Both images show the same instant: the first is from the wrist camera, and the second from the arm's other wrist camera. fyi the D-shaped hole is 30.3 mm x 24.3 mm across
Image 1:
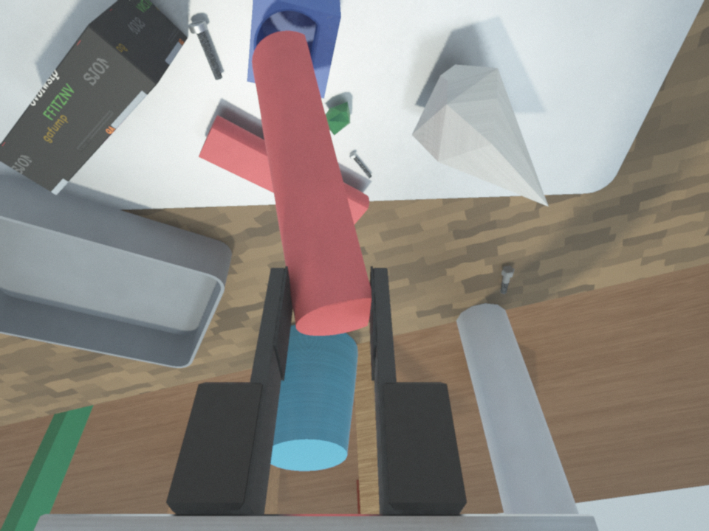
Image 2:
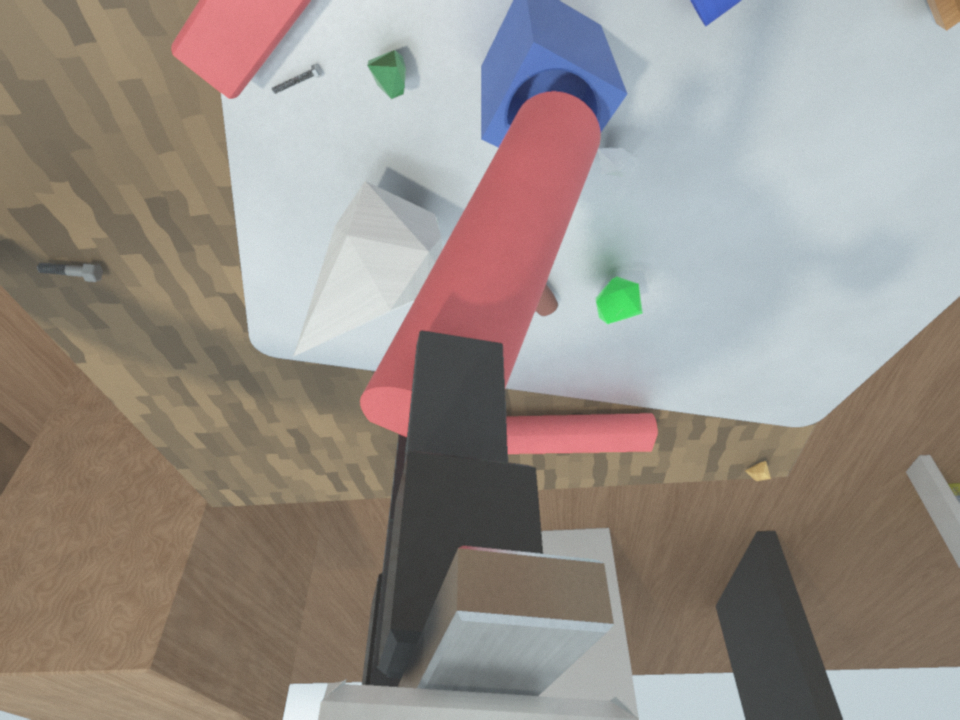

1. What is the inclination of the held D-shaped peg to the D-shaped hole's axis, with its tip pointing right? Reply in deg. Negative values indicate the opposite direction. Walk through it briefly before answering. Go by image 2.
Tip at x=556, y=133
50 mm back along its center line: x=508, y=236
If it were straight, that would be at x=573, y=227
The difference has a component of 66.3 px left
At about 3.79 px/mm, that's 66.3 / 3.79 = 17.5 mm
Its tail end leans asin(17.5 / 50) = 20° that way, so its tip points right
So: 20

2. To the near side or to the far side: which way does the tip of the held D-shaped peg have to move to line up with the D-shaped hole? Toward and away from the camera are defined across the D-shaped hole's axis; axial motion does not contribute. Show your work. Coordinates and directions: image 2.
Image 2: tip at x=556, y=133, D-shaped hole at x=552, y=117
Image 1: tip at x=287, y=62, D-shaped hole at x=291, y=50
Let g be the gap along the axis, d the offset away from image 2's camera, and s the offset to the right in image 2
s ≈ 0.5 mm
In image 2 it looks 5.1 mm out along the axis: 0.45 g + 0.89 d = 5.1
In image 1 it looks 4.8 mm out along the axis: 0.34 g - 0.64 d - 0.69 s = 4.8
Solving: g = 13.3 mm, d = -1.0 mm
So: far side

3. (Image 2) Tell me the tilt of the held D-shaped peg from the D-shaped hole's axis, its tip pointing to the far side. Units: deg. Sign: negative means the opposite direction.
-1

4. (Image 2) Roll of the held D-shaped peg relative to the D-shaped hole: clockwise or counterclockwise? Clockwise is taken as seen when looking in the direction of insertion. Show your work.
Across its tip, its midline runs from x=516, y=117 to x=597, y=150
Matched to the D-shaped hole, that would run from x=520, y=109 to x=592, y=158
So it's rolled about 14° counterclockwise
So: counterclockwise
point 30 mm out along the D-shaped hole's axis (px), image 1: x=287, y=79
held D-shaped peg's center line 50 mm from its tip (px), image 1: x=307, y=156
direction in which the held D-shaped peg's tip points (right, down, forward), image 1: [-0.22, -0.87, 0.44]
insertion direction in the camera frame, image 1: [-0.04, -0.71, 0.70]
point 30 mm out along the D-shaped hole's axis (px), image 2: x=560, y=164
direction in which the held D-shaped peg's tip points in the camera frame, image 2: [0.34, -0.77, 0.55]
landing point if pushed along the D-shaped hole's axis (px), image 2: x=553, y=114
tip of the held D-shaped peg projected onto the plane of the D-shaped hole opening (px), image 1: x=289, y=50

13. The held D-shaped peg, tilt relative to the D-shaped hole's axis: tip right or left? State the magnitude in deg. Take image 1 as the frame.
left, 14 degrees

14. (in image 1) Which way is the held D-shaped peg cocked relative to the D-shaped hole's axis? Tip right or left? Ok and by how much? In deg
left, 14 degrees

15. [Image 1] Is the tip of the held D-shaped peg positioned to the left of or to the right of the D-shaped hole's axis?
left
